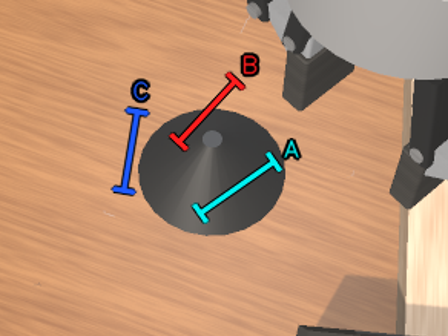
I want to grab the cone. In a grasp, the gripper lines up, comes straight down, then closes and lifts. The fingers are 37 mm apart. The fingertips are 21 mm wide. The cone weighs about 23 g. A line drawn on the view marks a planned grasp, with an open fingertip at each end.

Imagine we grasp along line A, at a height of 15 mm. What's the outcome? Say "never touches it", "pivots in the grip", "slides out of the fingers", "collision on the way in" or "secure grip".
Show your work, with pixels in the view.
Open fingertips: (200, 213) and (273, 161)
Way in: clear.
The fingers overlap it by 4 mm from their tips.
They meet a corner or a slope.
That's too steep for friction to hold.
Answer: slides out of the fingers
